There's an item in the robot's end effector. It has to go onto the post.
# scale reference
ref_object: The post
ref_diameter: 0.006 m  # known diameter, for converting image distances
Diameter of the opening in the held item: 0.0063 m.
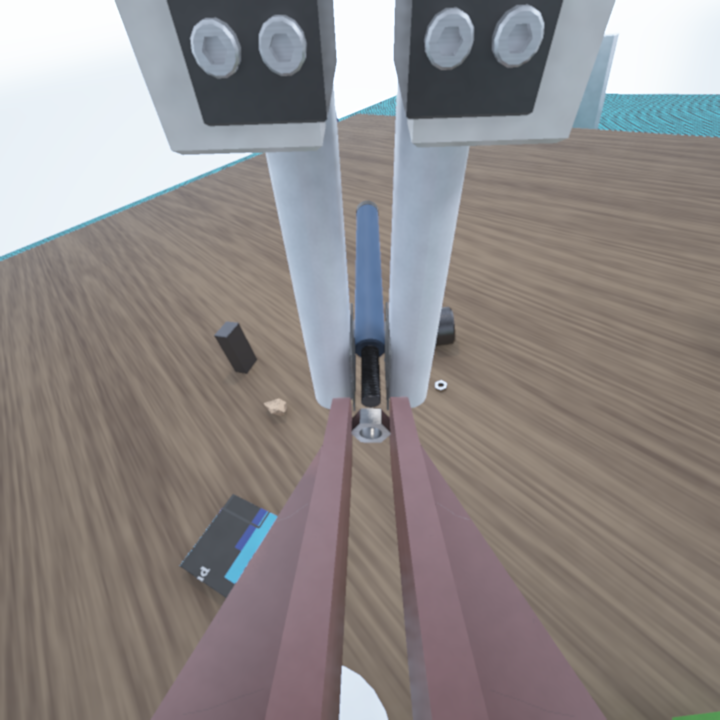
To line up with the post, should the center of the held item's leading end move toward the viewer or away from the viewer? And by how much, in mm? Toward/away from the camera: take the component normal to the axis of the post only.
Toward, 1.4 mm

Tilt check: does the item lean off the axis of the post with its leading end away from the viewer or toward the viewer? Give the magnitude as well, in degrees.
Away, 2°
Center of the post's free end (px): [371, 402]
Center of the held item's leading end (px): [371, 417]
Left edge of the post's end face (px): [360, 402]
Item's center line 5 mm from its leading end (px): [370, 433]
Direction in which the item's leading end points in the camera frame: [0.05, -0.74, 0.67]

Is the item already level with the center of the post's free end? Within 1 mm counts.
No
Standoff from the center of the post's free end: 4.1 mm
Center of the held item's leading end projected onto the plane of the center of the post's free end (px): [370, 405]
